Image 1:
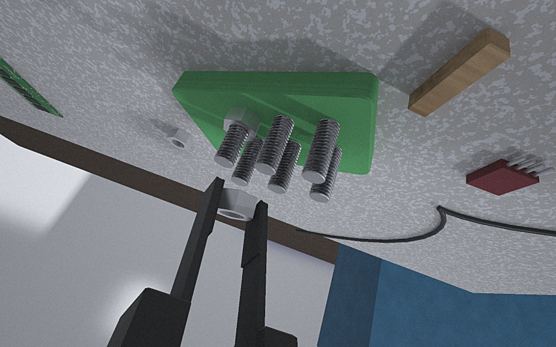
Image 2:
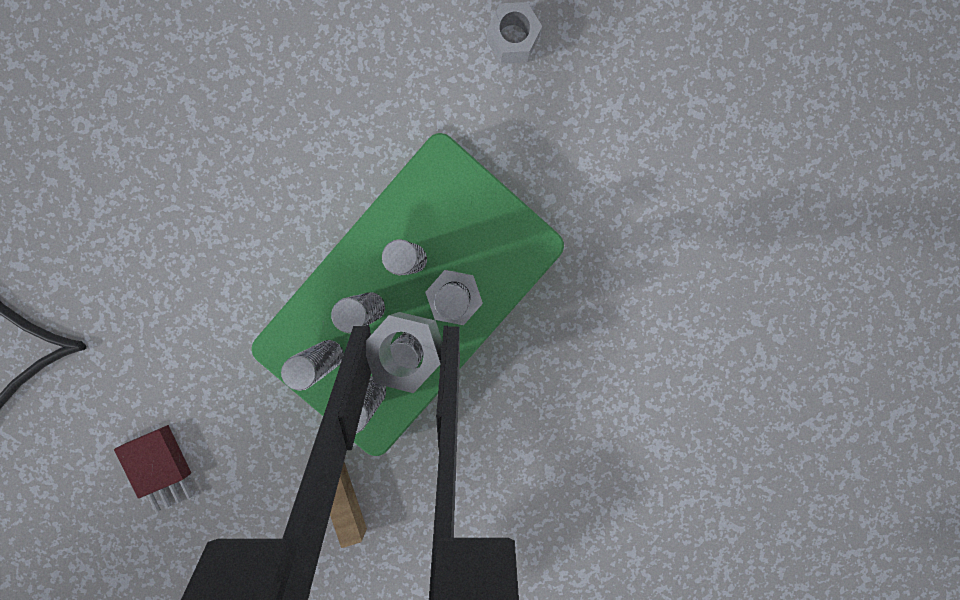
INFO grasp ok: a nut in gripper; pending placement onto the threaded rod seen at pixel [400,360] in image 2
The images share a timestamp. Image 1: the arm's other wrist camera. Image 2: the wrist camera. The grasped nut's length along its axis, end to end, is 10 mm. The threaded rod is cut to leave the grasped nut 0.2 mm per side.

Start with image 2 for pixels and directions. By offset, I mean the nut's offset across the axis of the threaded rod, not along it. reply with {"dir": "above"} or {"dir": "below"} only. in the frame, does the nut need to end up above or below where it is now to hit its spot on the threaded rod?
{"dir": "below"}

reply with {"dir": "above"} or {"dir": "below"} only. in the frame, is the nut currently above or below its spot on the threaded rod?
{"dir": "above"}
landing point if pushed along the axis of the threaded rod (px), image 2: [417, 338]
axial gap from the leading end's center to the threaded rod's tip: 16.3 mm
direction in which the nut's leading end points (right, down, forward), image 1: [0.22, -0.90, 0.38]
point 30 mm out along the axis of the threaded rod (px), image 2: [382, 383]
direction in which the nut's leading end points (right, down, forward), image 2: [0.11, -0.05, 0.99]
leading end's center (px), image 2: [410, 347]
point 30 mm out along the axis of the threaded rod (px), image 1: [242, 224]
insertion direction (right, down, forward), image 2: [-0.02, -0.06, 1.00]
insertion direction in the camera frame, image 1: [0.32, -0.84, 0.43]
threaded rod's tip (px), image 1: [264, 169]
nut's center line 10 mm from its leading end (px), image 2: [401, 354]
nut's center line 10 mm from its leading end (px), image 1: [231, 214]

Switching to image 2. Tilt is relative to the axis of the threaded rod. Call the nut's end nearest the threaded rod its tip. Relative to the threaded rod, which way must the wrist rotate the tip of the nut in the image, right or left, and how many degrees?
Left, 7 degrees

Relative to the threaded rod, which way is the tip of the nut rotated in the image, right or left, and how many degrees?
Right, 7 degrees
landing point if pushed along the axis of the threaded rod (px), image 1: [249, 167]
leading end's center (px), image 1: [237, 195]

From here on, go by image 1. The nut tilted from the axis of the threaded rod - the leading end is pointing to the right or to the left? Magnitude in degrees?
7° left

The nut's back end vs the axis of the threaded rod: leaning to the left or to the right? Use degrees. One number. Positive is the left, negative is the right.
-7
